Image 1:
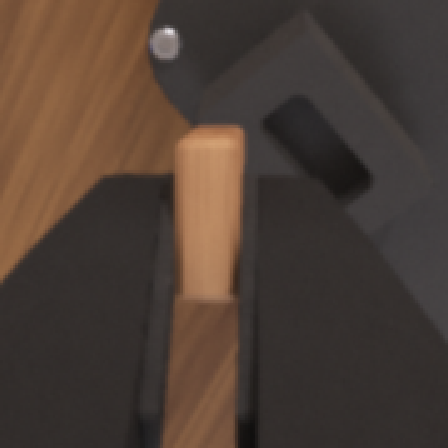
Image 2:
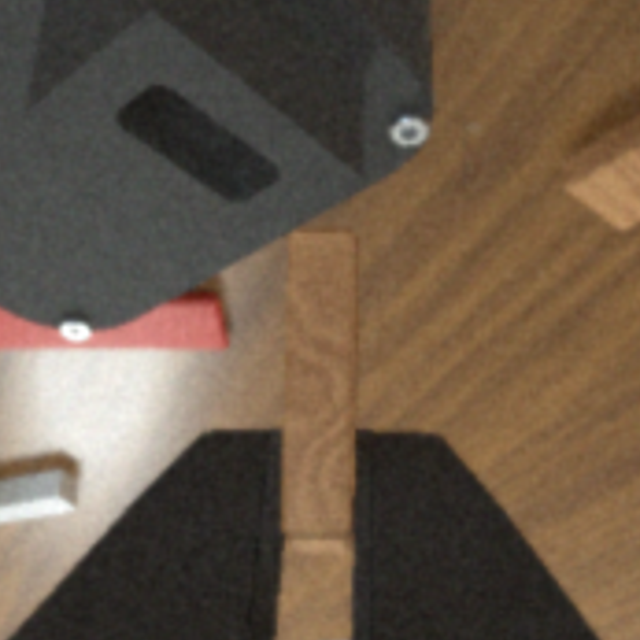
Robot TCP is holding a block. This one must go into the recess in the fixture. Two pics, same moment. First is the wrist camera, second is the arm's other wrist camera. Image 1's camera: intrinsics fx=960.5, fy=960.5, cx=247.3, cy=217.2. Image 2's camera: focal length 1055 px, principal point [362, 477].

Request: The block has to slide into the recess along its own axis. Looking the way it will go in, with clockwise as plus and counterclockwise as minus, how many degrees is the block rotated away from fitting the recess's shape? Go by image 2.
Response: +41°
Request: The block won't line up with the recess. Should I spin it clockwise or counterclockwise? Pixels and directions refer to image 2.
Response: Spin it 41° counterclockwise.
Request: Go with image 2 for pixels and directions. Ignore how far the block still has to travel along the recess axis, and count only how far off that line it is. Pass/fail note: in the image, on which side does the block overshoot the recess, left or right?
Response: Right
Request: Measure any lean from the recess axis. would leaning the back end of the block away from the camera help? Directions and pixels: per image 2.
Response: no
